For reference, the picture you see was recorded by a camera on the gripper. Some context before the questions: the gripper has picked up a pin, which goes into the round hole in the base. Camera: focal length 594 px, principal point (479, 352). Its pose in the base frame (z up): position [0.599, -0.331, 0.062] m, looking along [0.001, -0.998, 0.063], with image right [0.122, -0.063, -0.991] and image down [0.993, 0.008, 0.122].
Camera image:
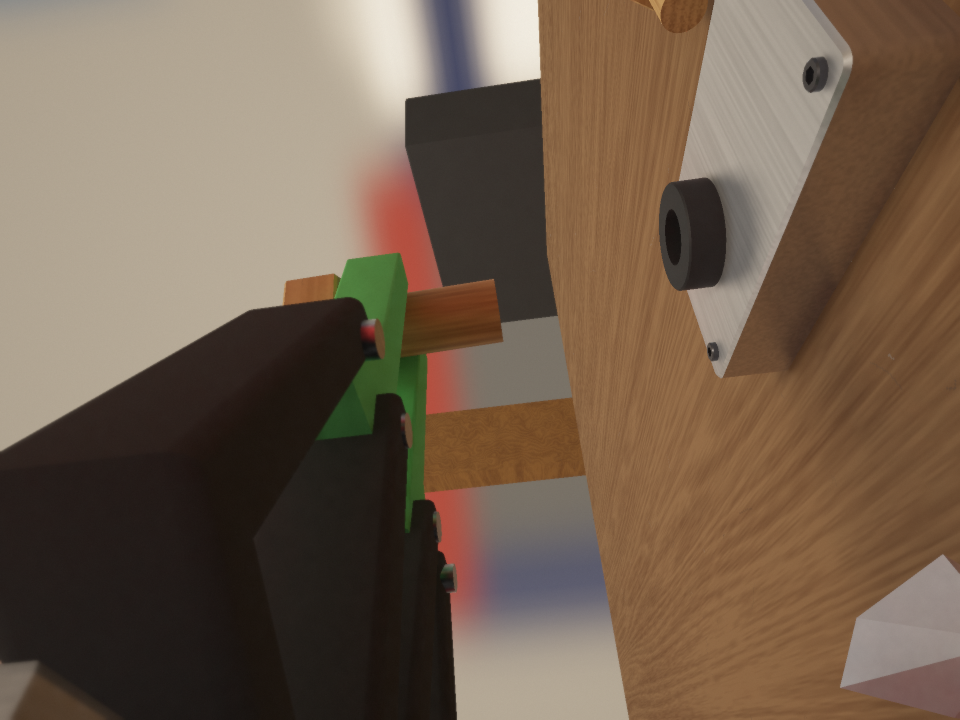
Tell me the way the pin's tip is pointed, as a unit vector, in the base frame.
[-0.03, -0.03, -1.00]
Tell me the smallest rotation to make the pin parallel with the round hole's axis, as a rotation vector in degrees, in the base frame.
[2, -2, 0]
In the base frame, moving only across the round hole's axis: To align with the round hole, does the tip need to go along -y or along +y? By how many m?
0.031 m -y
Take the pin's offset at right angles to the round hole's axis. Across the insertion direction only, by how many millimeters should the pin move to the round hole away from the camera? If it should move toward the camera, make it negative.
+32 mm
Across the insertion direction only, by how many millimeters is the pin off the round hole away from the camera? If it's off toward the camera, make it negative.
-32 mm
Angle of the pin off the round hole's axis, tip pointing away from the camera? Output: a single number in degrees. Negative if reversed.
2
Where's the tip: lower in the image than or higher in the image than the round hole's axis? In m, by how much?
0.010 m lower
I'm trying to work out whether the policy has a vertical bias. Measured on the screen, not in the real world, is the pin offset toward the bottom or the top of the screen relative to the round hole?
Bottom
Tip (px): (498, 310)
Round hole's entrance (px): (672, 237)
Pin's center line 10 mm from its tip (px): (444, 318)
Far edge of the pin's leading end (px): (498, 309)
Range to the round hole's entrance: 14.7 cm
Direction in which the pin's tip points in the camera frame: [0.99, -0.15, -0.03]
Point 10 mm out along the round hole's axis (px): (629, 243)
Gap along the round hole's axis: 0.041 m
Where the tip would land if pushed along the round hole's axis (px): (727, 281)
